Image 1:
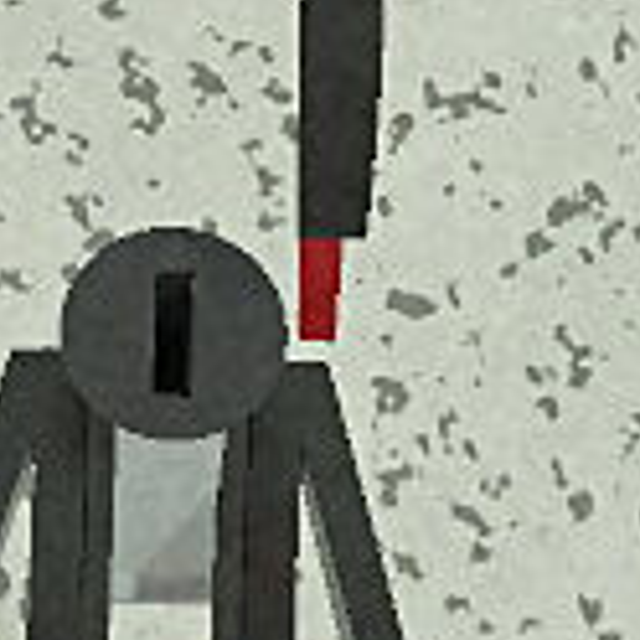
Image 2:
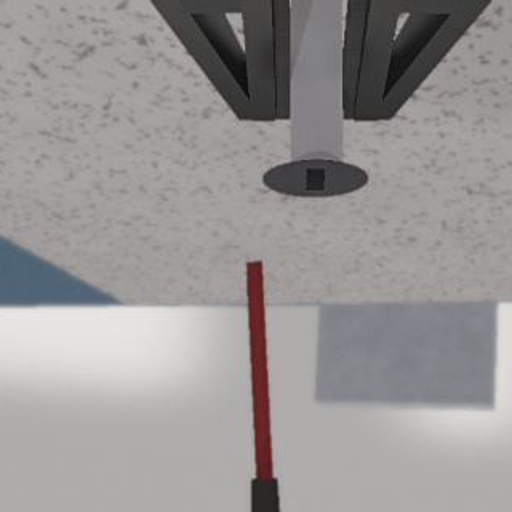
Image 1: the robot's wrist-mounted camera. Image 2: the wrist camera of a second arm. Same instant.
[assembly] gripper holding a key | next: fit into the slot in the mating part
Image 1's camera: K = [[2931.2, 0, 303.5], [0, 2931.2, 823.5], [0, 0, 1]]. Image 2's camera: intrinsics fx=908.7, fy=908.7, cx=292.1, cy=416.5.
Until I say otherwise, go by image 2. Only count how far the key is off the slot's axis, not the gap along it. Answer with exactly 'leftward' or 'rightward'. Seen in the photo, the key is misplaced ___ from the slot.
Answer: leftward

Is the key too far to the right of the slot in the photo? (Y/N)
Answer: N

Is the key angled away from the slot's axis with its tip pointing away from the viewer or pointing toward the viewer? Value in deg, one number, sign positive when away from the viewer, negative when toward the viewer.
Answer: -1

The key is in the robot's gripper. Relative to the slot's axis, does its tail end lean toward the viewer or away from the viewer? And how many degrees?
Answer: away, 1 degree

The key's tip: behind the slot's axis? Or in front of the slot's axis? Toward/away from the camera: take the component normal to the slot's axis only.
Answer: in front

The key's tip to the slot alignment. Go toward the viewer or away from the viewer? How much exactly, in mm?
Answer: away, 2.4 mm

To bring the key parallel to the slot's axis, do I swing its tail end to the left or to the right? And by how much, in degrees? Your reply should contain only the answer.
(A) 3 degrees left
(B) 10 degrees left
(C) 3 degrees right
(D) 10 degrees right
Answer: A

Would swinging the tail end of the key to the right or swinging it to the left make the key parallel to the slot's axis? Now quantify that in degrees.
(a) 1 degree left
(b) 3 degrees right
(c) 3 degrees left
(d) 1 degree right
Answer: c
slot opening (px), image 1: [174, 333]
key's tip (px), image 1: [316, 299]
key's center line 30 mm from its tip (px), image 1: [334, 25]
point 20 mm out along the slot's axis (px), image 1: [185, 185]
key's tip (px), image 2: [254, 263]
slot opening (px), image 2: [315, 179]
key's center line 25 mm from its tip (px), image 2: [264, 465]
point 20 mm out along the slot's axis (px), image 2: [315, 334]
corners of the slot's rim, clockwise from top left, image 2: [306, 168], [325, 168], [323, 190], [305, 190]
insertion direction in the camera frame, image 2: [0.00, -1.00, 0.10]
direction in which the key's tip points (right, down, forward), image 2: [-0.05, -1.00, 0.08]
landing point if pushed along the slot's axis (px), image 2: [254, 172]
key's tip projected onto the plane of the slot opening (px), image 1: [301, 378]

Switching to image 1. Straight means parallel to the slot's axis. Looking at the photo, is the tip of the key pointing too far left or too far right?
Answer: It's pointing too far right.
